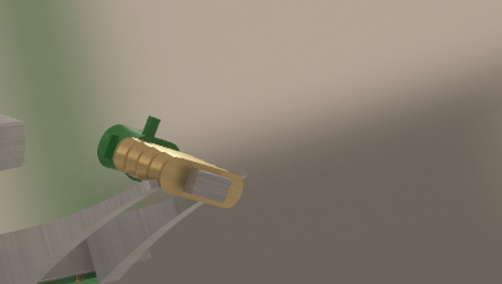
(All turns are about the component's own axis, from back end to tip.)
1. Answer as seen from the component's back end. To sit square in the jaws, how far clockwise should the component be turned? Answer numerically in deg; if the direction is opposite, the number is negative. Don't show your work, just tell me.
17
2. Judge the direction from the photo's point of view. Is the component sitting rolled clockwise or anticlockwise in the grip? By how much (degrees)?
Clockwise, 17°
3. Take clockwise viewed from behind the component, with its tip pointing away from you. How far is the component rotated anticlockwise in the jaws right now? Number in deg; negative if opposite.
17
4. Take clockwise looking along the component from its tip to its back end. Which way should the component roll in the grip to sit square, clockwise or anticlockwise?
Anticlockwise
